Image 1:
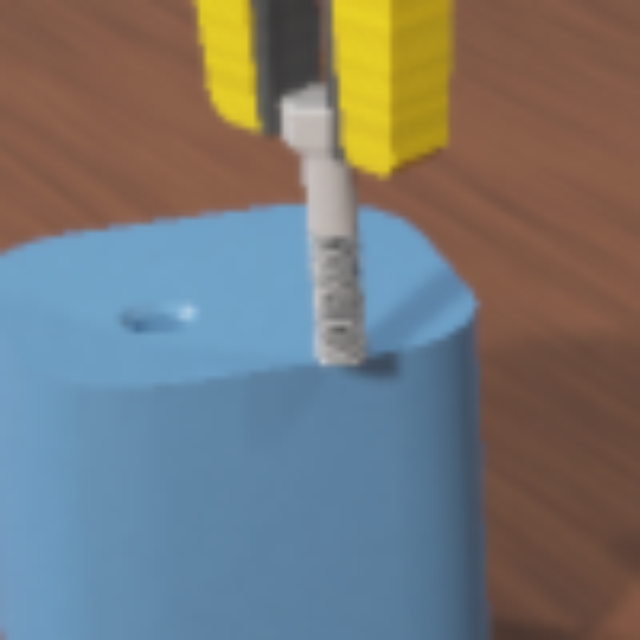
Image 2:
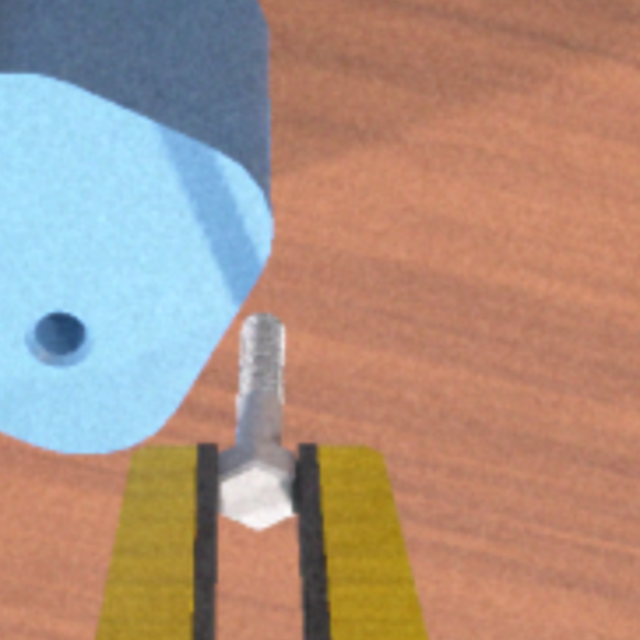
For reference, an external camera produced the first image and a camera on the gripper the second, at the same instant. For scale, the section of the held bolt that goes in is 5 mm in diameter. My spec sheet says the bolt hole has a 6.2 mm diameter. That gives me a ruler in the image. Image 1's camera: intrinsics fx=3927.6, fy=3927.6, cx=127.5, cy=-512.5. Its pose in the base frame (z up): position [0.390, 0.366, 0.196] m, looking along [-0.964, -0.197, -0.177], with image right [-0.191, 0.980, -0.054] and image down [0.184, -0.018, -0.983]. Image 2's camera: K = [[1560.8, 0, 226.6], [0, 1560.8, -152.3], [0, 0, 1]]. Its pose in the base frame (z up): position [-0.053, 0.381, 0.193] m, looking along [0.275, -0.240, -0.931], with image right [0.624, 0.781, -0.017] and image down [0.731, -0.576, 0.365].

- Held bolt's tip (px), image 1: (342, 356)
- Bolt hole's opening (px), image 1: (158, 317)
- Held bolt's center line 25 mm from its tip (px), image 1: (325, 105)
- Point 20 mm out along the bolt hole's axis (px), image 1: (148, 126)
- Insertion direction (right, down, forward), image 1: [0.05, 0.98, 0.18]
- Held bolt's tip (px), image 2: (263, 329)
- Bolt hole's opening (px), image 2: (59, 339)
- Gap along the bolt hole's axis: 2 mm
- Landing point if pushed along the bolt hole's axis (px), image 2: (263, 320)
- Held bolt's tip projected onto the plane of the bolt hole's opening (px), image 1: (343, 372)

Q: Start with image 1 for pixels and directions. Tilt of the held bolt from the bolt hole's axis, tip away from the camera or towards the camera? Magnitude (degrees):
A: Towards, 1 degree

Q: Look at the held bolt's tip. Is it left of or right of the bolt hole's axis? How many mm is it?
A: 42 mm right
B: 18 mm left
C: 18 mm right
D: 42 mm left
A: C

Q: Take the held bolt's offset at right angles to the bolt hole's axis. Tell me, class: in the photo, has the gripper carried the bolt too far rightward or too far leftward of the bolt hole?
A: It has carried it too far rightward.

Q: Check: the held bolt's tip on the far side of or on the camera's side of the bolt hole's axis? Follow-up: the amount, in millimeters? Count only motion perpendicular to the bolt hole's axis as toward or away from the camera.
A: Camera's side, 16 mm

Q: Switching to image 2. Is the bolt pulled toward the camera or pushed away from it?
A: pulled

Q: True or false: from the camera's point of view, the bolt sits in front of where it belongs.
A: True
